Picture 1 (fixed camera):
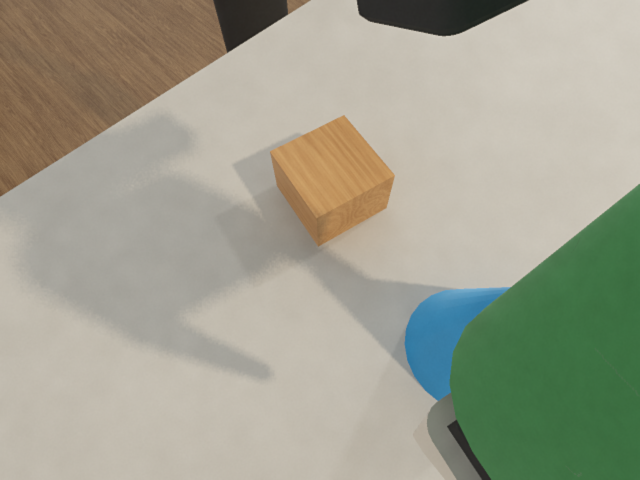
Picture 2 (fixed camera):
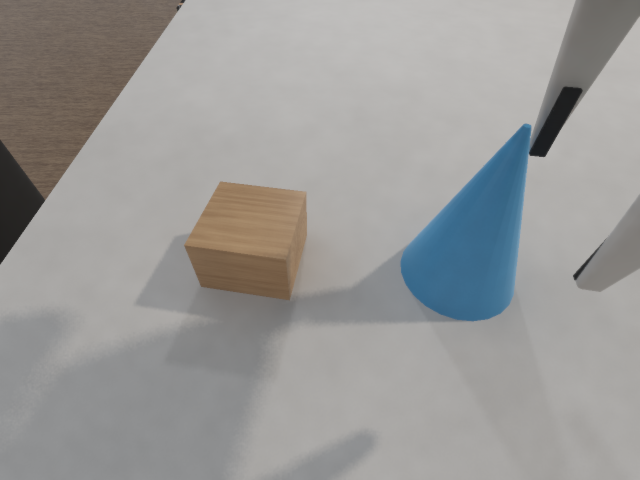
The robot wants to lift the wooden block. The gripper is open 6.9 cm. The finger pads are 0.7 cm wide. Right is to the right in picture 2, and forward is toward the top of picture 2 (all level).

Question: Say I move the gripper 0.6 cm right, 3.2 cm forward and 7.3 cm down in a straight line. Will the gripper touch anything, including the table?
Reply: Yes
